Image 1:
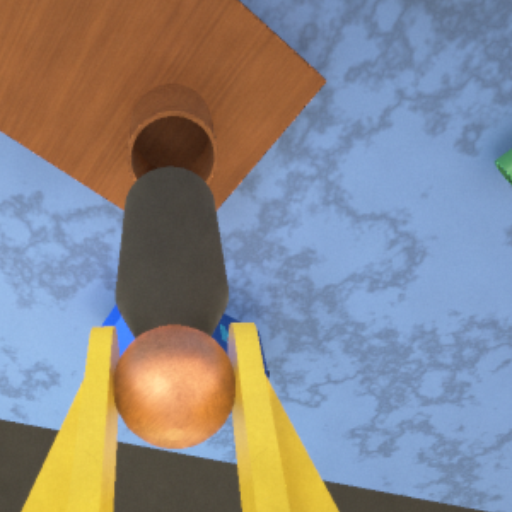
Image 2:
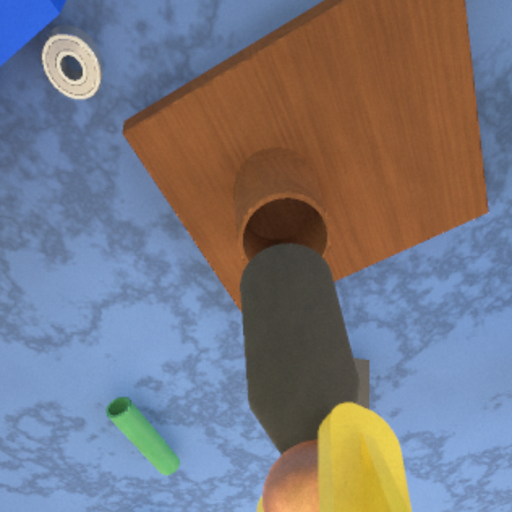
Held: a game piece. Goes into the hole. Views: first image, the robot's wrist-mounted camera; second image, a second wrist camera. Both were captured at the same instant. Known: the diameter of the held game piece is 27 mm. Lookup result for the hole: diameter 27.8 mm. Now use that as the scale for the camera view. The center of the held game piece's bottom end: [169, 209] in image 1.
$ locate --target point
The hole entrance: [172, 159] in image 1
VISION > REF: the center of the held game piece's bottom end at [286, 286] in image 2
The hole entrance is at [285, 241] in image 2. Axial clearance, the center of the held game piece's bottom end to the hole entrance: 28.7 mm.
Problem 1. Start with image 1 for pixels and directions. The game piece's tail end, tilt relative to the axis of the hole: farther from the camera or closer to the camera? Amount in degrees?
1 degree farther
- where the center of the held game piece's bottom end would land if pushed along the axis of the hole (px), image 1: [168, 171]
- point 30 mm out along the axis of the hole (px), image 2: [296, 297]
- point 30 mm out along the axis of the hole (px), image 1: [174, 199]

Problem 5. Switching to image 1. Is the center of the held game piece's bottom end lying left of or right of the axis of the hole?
left
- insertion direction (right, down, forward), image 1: [0.01, -0.66, 0.75]

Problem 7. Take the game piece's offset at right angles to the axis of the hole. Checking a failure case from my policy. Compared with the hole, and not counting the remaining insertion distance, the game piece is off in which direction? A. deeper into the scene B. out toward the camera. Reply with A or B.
A
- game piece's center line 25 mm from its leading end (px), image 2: [296, 343]
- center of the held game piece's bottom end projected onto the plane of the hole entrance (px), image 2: [276, 232]
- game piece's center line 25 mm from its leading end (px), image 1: [170, 255]
